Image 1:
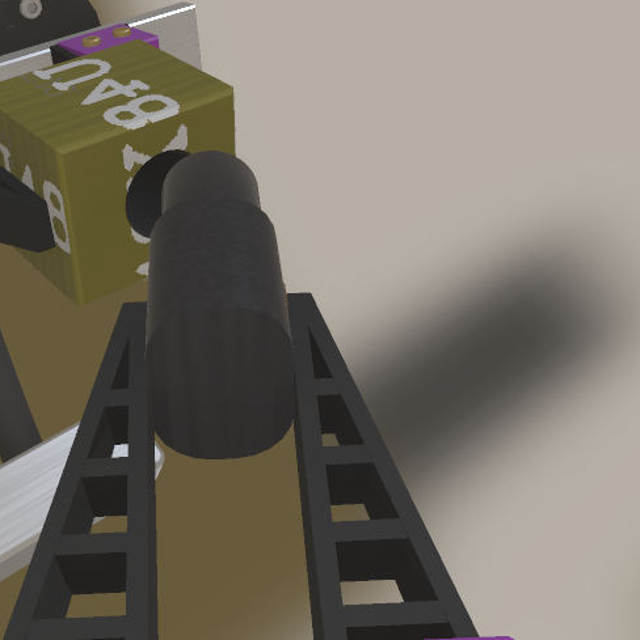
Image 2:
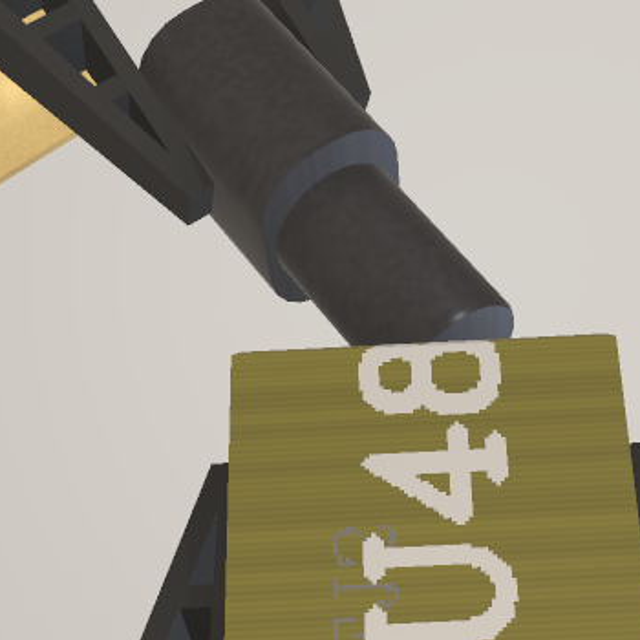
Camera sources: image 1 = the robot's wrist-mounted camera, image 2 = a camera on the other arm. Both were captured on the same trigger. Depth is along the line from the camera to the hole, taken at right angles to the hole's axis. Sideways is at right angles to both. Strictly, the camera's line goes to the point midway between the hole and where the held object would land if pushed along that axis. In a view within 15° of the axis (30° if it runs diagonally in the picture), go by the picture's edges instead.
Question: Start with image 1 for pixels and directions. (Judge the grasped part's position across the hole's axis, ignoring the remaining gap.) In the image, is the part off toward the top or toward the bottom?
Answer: Top
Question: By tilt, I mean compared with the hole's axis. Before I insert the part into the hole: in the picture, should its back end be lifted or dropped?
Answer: Lifted
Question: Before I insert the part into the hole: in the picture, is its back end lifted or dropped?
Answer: Dropped
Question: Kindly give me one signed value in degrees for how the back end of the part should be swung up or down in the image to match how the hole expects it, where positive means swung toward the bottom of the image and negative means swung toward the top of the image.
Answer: -24°
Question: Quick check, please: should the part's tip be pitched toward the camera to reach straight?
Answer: Yes
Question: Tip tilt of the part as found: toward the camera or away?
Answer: As found, the tip is tilted 25° away from the camera.
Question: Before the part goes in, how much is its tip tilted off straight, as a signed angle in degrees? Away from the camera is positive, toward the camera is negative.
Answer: +25°
